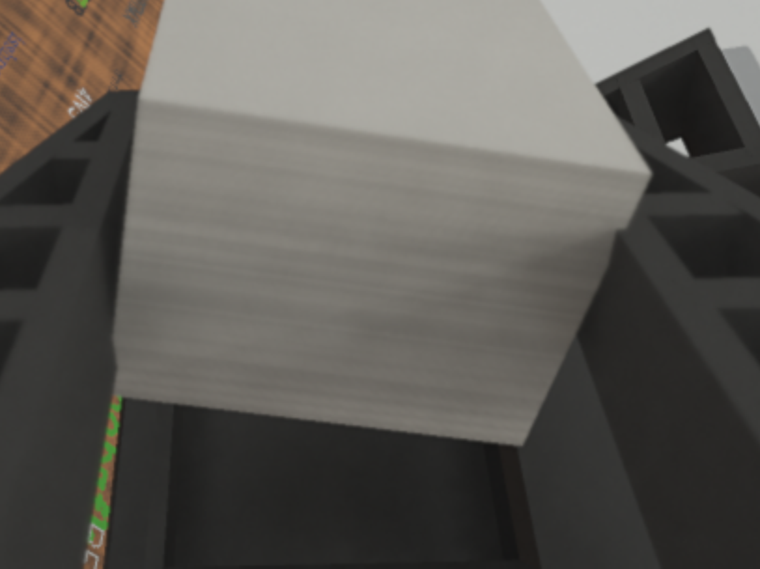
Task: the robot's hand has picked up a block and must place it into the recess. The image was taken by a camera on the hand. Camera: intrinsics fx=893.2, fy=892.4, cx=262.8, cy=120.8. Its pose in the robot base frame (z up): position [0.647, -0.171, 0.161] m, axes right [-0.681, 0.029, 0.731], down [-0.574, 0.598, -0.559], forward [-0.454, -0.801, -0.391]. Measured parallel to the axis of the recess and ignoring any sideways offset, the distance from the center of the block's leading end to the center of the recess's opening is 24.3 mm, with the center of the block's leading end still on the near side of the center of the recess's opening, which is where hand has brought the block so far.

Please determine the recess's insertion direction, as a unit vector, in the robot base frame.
[-0.76, -0.18, -0.63]
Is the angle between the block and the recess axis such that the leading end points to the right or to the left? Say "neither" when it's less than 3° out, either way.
Left
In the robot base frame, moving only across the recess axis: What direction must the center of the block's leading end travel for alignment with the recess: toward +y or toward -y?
+y
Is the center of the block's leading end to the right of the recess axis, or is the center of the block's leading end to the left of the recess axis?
Left
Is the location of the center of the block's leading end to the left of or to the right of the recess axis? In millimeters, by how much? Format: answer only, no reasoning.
Left, 2.6 mm
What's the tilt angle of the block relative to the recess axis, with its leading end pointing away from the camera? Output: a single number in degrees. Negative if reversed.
-17
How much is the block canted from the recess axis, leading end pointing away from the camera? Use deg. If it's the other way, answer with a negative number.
-17
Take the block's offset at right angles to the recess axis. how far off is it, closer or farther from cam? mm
farther, 2.6 mm
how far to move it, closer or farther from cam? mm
closer, 2.6 mm
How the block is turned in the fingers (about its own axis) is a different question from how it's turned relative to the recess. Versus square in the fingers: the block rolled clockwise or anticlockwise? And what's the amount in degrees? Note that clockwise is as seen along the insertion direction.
0°
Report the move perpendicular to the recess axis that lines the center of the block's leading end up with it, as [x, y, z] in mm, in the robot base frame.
[-1.9, 2.7, 1.5]
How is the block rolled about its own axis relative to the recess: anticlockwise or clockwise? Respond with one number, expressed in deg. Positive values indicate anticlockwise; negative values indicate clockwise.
-2
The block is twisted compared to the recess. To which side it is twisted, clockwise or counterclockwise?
Clockwise
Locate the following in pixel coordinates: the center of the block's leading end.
(310, 279)
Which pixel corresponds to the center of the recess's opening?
(330, 389)
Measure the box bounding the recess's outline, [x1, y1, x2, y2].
[160, 251, 522, 562]
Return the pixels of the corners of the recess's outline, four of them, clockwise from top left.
(181, 260), (465, 251), (522, 554), (160, 562)
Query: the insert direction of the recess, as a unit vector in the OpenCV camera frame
[0.05, 0.68, 0.73]
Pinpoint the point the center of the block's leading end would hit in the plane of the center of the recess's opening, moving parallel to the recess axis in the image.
(312, 372)
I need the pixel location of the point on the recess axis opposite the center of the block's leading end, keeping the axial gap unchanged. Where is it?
(331, 297)
